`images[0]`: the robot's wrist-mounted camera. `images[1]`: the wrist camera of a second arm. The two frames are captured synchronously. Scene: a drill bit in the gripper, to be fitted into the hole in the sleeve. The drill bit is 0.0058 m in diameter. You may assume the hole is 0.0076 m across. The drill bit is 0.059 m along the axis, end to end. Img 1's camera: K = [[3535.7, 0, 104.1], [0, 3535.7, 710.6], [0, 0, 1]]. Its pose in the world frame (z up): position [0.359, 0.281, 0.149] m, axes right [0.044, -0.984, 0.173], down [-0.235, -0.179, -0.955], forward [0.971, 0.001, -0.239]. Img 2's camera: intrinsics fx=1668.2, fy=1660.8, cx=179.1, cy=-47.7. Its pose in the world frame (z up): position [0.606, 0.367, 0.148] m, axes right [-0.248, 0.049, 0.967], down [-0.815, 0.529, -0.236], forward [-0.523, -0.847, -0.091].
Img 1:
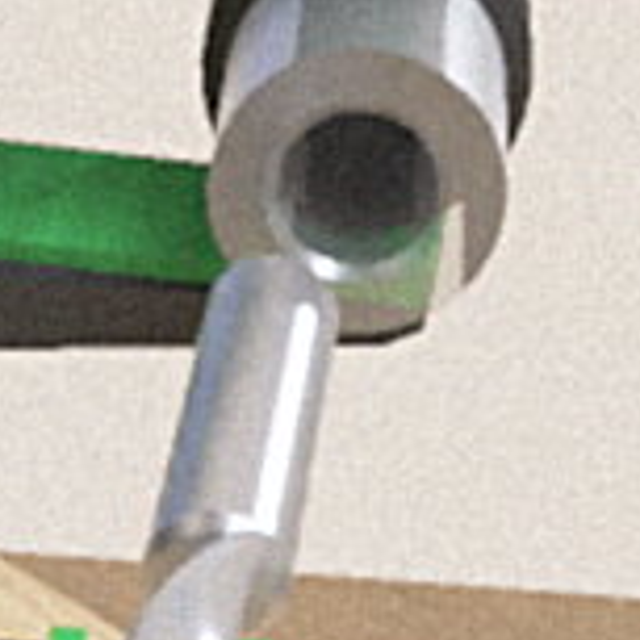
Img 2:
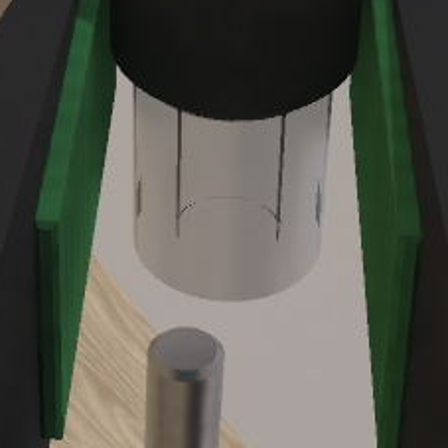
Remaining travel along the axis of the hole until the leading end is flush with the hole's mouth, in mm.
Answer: 8.4 mm
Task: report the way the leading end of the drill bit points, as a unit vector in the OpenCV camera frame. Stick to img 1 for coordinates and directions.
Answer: [0.13, -0.49, 0.86]
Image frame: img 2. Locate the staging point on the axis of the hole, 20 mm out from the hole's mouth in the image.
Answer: [220, 424]
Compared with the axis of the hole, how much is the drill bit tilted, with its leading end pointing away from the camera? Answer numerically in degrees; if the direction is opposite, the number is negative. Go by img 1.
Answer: -1
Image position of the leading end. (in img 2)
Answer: [186, 348]
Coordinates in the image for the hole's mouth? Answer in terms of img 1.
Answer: [357, 193]
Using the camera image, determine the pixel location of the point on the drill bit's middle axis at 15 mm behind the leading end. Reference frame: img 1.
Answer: [242, 455]
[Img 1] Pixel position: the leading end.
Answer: [273, 311]
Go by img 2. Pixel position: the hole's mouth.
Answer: [227, 235]
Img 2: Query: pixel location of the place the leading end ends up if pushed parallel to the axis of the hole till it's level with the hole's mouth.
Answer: [187, 264]
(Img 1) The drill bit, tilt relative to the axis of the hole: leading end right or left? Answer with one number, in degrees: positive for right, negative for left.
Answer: 2
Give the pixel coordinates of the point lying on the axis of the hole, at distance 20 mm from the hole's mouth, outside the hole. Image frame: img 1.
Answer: [345, 361]
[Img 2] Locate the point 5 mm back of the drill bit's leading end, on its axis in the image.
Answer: [183, 397]
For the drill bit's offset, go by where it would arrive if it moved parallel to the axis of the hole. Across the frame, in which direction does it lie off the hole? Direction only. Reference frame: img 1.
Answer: left
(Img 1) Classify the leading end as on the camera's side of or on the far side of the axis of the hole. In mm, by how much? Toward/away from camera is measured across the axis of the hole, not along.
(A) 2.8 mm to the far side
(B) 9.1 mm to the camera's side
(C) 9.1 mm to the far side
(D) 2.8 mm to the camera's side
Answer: A
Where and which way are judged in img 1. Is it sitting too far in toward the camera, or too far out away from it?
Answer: Too far out away from it
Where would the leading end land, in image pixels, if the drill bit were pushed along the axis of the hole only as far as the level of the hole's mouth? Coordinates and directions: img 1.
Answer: [282, 243]
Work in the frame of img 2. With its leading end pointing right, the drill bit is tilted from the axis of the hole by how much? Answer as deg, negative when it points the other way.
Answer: 1
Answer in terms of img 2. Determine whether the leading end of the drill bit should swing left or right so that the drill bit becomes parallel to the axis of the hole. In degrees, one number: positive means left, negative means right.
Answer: 1
